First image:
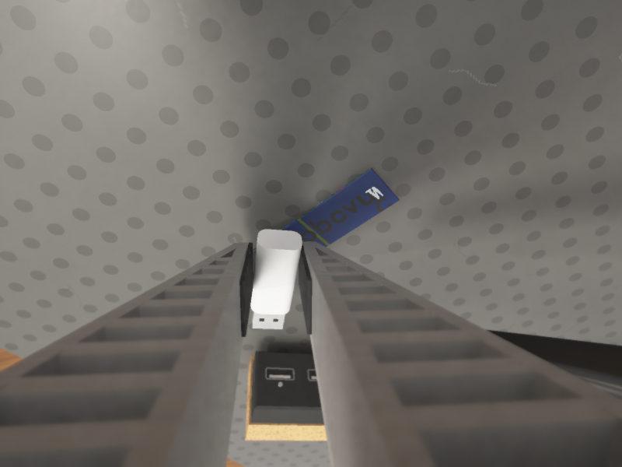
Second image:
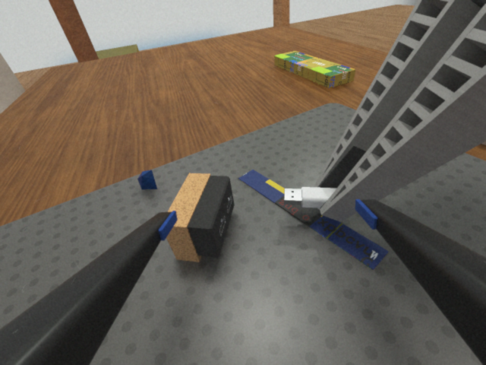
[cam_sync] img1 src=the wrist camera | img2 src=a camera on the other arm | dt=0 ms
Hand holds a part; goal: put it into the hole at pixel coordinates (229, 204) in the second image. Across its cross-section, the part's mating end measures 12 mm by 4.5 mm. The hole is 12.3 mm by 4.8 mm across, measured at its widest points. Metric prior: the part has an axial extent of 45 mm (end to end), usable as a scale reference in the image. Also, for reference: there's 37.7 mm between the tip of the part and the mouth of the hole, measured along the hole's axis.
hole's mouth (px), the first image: (280, 373)
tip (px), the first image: (267, 324)
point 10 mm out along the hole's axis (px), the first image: (283, 362)
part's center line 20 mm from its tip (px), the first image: (272, 290)
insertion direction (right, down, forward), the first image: [-0.19, 0.73, 0.65]
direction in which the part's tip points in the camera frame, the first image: [-0.16, 0.75, 0.64]
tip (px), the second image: (284, 196)
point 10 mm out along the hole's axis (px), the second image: (243, 205)
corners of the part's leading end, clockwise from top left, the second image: (284, 188), (284, 192), (284, 204), (284, 199)
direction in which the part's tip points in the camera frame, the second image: [-0.99, -0.03, 0.17]
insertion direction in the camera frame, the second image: [-0.98, -0.04, 0.21]
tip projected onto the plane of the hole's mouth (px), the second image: (232, 193)
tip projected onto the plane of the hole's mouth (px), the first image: (256, 373)
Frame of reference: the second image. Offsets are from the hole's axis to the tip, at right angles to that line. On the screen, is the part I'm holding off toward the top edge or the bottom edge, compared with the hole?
top
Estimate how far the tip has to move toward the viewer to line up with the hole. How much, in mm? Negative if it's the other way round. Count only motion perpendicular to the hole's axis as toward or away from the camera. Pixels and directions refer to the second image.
7.2
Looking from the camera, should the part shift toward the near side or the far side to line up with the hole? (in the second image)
Near side
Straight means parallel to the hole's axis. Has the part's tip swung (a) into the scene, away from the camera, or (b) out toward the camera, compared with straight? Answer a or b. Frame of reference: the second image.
b
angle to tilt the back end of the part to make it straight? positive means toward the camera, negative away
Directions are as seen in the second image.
+2°
